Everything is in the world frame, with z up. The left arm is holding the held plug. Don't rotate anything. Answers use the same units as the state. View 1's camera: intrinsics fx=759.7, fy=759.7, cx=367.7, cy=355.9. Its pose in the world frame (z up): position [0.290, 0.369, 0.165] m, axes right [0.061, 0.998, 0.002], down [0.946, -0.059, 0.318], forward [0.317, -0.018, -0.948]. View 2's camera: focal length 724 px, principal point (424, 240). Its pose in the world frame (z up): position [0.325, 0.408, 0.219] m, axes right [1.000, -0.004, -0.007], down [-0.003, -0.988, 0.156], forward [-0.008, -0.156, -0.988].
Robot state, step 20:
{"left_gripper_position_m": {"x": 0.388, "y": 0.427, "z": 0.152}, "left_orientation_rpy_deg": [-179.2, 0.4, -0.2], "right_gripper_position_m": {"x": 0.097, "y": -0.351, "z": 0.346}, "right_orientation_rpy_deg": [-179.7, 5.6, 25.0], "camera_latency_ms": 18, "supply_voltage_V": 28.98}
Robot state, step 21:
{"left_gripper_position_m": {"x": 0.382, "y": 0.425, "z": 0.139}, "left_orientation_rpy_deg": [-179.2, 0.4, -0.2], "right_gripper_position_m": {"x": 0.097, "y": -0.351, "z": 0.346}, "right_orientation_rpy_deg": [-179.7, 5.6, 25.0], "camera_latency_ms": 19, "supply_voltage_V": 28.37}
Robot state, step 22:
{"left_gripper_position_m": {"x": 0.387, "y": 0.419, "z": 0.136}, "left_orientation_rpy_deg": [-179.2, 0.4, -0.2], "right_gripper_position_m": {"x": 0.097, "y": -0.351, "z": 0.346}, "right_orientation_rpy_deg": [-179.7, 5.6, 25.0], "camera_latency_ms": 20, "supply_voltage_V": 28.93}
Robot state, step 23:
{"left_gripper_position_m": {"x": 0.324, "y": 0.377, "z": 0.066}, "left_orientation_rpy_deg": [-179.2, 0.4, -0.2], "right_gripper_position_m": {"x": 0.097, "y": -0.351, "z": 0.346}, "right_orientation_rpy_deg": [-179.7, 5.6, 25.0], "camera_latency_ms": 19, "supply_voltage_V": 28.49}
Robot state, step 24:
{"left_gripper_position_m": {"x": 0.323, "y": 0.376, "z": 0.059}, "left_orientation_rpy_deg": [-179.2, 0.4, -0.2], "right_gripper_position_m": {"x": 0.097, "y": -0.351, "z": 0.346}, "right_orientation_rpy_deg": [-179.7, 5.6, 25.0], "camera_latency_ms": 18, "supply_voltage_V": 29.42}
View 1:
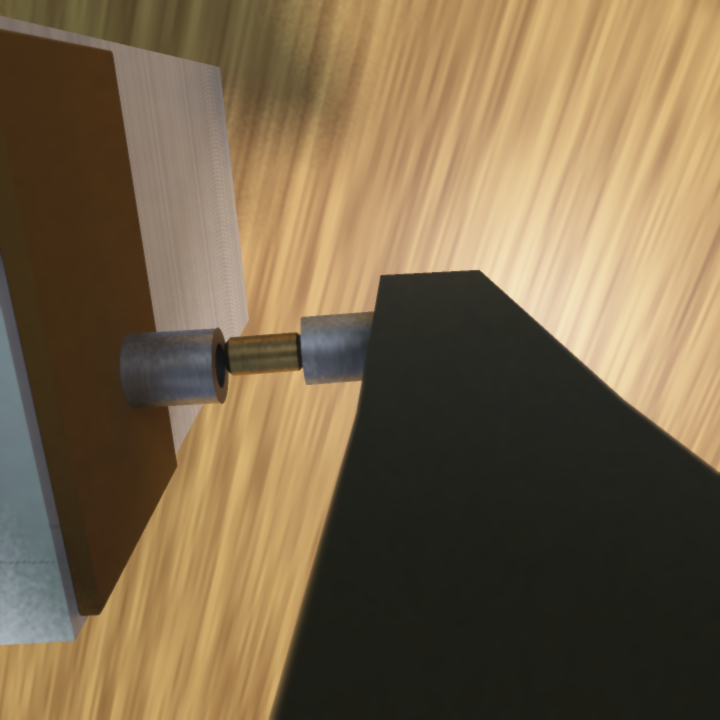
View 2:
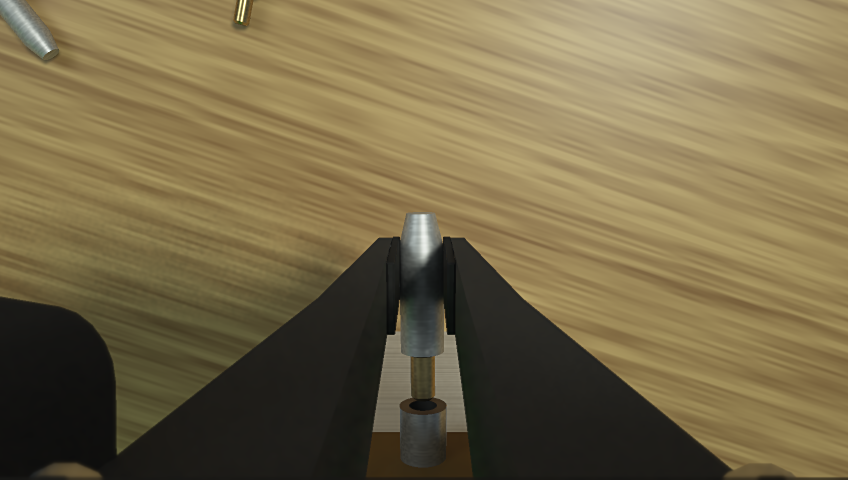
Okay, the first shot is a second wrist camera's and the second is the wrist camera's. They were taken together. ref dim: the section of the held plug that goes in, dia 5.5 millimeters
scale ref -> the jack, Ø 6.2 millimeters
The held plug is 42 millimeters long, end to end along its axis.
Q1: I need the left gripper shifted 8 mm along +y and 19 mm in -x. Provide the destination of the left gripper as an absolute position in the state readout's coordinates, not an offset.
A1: {"x": 0.304, "y": 0.384, "z": 0.059}

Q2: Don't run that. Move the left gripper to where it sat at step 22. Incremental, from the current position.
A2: {"x": 0.064, "y": 0.043, "z": 0.077}

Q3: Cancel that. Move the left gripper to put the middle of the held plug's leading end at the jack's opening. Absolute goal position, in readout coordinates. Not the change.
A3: {"x": 0.323, "y": 0.376, "z": 0.063}

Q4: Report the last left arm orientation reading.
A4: [-179.2, 0.4, -0.2]
